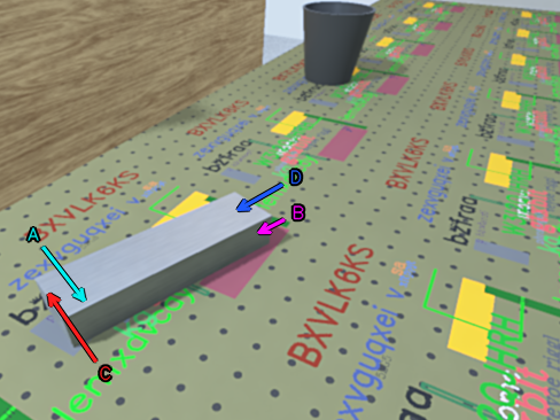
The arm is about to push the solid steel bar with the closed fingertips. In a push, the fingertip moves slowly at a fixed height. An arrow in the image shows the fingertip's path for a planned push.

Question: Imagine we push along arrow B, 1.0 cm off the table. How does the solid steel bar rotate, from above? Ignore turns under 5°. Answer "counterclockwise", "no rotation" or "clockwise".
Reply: no rotation
